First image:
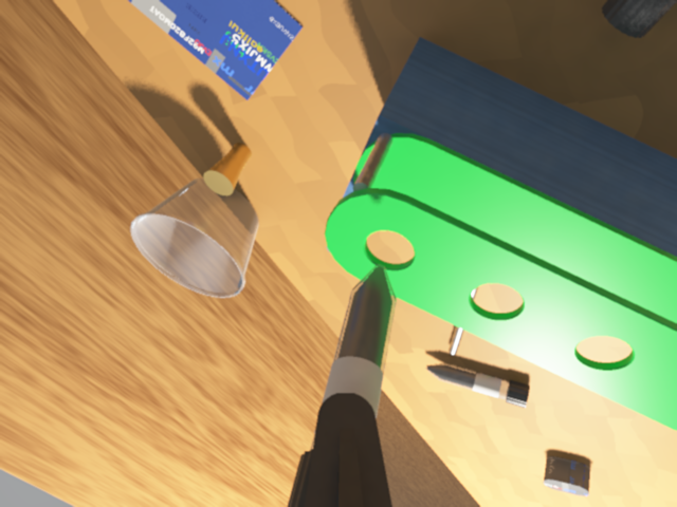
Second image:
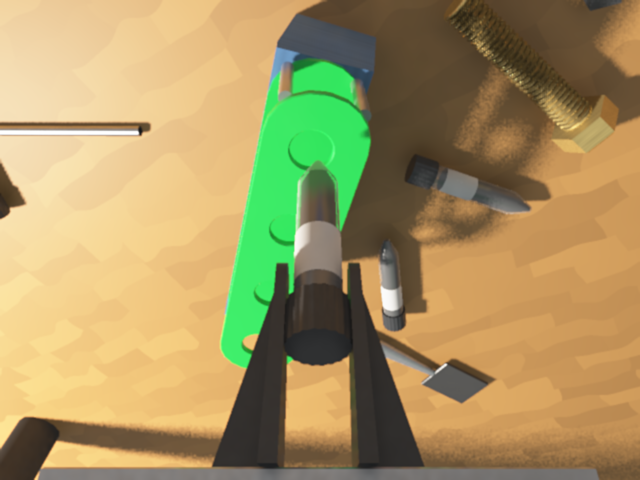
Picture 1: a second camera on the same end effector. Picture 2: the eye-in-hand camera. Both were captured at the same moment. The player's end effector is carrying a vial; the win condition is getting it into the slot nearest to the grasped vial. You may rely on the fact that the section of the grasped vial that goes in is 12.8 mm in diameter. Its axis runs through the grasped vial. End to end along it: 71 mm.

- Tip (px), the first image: (379, 268)
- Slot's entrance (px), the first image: (388, 251)
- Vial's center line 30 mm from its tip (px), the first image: (361, 354)
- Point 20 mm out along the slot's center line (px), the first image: (371, 298)
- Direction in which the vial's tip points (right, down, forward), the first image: [0.21, -0.69, 0.69]
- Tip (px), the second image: (318, 164)
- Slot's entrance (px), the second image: (311, 151)
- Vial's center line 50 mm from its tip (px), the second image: (318, 277)
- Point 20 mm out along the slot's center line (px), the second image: (312, 181)
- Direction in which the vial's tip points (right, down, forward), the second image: [0.00, -0.70, 0.71]
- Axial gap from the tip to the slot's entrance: 9.9 mm
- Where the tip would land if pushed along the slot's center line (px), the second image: (317, 149)
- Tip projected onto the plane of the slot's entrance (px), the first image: (388, 245)

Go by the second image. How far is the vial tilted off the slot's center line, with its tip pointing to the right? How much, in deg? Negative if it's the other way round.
2

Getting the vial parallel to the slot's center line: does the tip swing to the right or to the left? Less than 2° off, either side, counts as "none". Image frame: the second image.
none

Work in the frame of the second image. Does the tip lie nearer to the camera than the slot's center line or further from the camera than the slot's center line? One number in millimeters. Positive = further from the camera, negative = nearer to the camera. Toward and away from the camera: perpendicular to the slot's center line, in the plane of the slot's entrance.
-0.4

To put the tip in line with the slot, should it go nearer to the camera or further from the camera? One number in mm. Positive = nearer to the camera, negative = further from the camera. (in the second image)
-0.4

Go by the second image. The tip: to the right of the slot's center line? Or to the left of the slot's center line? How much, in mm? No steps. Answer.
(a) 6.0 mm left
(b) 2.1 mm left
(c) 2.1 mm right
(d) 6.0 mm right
c

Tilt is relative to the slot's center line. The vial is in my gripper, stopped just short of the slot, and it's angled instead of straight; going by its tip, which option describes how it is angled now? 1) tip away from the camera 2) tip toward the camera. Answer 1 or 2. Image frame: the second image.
2

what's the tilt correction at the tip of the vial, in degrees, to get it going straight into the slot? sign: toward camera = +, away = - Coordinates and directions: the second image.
-6°

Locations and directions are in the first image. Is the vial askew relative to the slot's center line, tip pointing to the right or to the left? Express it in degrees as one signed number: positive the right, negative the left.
-6

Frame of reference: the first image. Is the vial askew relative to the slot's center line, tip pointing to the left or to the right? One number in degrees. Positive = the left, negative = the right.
6
